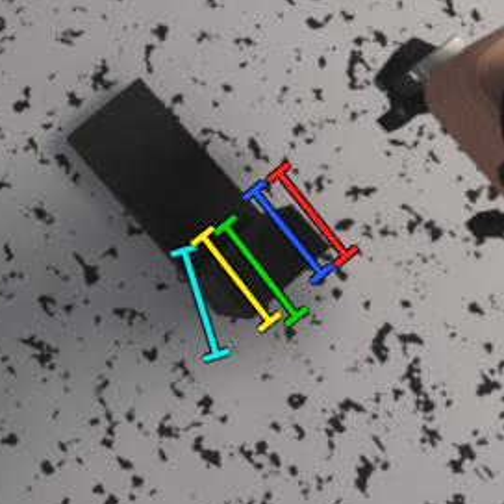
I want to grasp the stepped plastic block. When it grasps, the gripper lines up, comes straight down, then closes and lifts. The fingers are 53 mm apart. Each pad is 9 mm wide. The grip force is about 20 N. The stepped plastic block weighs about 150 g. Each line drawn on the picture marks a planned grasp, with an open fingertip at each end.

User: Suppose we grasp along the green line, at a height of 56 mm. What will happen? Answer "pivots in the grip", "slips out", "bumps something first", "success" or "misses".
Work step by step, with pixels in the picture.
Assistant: Open fingertips: [224, 225] and [296, 316]
Way in: clear.
The fingers overlap it by 3 mm from their tips.
Width at the pads: 27 mm
Once gripped, the pads press on it head-on.
Weight: about 150 g
Center of mass: [205, 219], 32 mm horizontally from the middle of where it's gripped
The pads can hold that.
Answer: success
